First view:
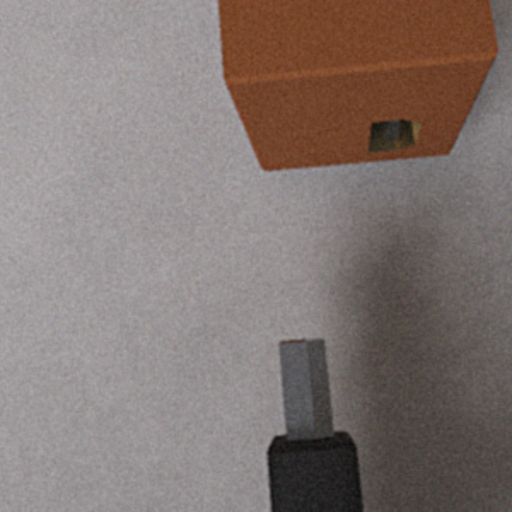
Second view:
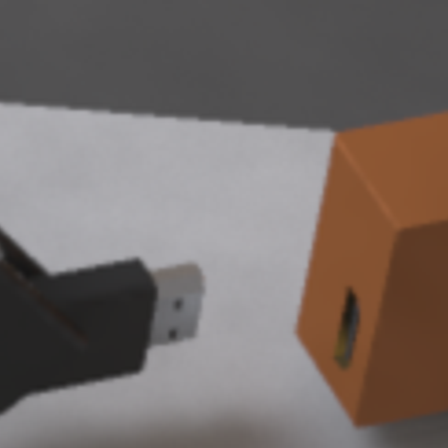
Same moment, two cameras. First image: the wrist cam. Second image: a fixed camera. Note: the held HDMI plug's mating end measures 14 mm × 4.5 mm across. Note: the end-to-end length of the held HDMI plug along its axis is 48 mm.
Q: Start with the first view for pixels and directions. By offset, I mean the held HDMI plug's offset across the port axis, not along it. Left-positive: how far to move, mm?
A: -12 mm
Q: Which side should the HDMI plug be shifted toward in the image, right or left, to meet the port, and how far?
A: Right, 12 mm
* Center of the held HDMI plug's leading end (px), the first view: (301, 341)
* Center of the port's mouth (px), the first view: (393, 136)
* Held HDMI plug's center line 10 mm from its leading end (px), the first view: (311, 448)
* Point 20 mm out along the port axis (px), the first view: (419, 328)
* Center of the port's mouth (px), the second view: (347, 331)
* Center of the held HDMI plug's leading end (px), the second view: (195, 304)
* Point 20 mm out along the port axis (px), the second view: (228, 355)
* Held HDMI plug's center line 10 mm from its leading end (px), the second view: (135, 316)
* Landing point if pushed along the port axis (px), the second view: (315, 281)
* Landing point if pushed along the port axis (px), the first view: (284, 145)
